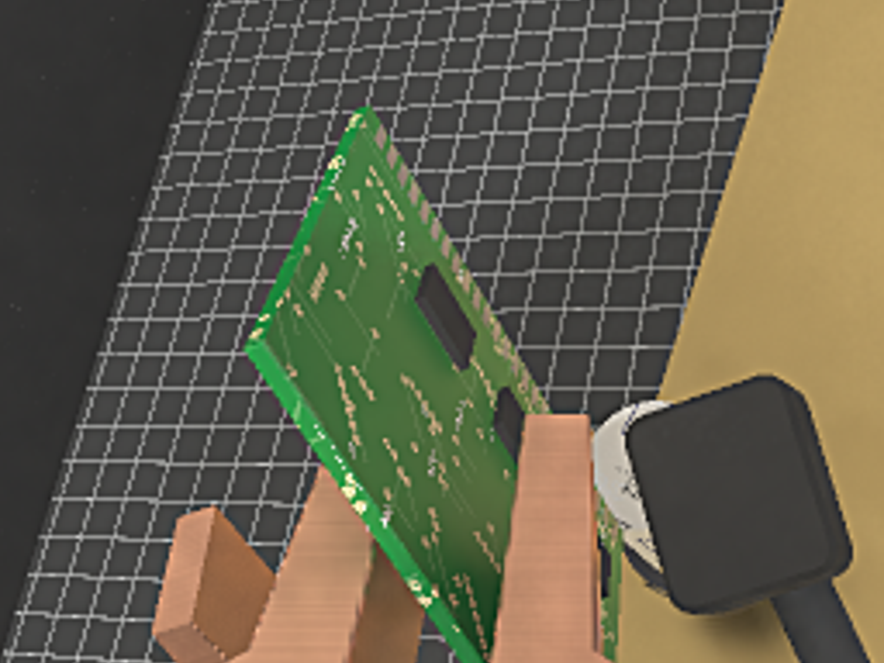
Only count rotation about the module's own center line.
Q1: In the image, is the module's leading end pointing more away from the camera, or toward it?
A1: Away
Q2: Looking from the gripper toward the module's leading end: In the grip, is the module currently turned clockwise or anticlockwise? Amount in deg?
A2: 24° anticlockwise
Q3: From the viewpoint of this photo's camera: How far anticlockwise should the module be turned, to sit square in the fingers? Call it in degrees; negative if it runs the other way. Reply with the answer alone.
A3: -24
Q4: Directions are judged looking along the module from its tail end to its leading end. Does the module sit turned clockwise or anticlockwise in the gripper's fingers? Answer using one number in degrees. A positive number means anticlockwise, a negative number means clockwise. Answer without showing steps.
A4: 24
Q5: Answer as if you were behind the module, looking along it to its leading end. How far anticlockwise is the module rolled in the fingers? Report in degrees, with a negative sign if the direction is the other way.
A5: 24
